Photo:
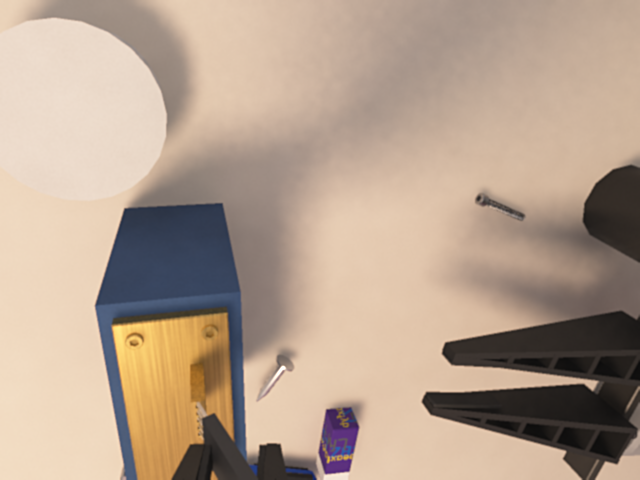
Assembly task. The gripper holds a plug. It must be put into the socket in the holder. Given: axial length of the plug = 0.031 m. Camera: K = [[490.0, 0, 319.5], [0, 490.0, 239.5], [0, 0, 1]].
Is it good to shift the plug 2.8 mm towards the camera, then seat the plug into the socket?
No. That move goes the wrong way. Tilt the plug's back end 20.6 degrees left, pivoting on its tip. Move the plug 2.8 mm away from the camera. Then guide it straight in.
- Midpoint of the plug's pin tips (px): [198, 417]
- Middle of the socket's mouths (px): [199, 421]
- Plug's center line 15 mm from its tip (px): [222, 455]
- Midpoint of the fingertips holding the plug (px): [236, 454]
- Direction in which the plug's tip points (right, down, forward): [-0.57, -0.36, 0.74]
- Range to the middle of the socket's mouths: 14.9 cm
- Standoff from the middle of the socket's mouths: 1.6 mm
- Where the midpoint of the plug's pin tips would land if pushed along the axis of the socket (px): [198, 413]
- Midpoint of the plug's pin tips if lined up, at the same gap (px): [199, 425]
